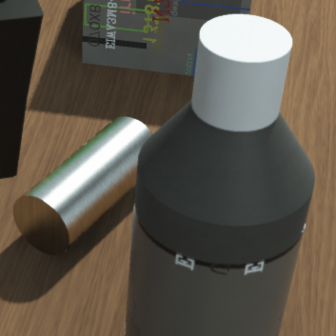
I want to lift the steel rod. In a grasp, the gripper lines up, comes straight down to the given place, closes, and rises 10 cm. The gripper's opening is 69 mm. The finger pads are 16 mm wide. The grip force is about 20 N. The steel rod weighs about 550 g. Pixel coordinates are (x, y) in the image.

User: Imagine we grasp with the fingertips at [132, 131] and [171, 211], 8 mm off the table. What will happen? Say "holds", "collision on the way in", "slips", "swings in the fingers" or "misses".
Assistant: slips
